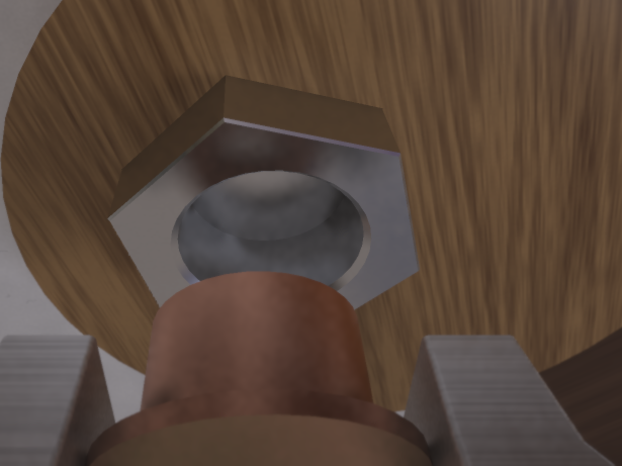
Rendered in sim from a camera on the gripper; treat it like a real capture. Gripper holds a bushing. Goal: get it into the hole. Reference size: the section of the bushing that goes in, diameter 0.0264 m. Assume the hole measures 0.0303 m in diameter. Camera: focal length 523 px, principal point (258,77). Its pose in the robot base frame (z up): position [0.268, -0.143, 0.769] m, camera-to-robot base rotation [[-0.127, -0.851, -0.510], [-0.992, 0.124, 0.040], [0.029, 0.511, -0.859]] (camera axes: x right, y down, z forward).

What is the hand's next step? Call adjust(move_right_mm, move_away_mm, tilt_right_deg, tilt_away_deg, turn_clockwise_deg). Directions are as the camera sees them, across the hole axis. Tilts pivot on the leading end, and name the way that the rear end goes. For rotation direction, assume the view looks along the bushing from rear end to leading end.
adjust(2.8, 4.1, 0, -4, 0)
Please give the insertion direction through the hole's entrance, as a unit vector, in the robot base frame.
[0.00, 0.00, -1.00]
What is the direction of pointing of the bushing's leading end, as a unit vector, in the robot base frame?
[0.08, -0.01, -1.00]
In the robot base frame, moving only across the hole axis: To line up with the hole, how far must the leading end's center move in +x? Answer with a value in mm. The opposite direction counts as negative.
-4.3
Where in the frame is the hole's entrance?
(271,247)
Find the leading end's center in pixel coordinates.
(255,333)
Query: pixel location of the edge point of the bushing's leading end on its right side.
(357,328)
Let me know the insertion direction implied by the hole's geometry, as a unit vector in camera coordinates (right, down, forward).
[-0.03, -0.51, 0.86]
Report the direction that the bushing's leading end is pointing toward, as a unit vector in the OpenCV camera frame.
[-0.03, -0.58, 0.82]
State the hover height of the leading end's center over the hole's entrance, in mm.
17.4
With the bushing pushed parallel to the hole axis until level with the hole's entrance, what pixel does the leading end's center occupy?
(253,230)
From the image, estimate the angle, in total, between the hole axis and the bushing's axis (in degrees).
4
